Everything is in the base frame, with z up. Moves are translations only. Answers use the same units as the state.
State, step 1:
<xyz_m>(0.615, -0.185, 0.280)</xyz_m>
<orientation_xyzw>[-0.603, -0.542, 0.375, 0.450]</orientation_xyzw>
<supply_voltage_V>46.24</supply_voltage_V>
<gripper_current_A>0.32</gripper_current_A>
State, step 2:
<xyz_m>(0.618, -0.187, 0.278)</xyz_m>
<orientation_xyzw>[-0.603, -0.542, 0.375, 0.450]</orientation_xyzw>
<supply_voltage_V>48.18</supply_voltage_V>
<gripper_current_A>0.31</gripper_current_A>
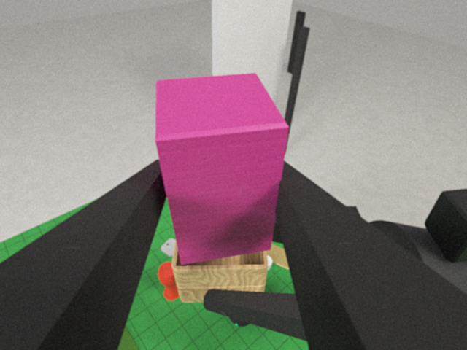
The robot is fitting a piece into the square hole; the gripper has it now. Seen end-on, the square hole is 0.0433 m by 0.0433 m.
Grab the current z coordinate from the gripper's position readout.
0.278
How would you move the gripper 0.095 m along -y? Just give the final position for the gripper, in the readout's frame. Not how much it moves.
(0.618, -0.282, 0.278)
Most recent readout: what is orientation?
[-0.603, -0.542, 0.375, 0.450]
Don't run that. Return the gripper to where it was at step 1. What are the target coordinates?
(0.615, -0.185, 0.280)
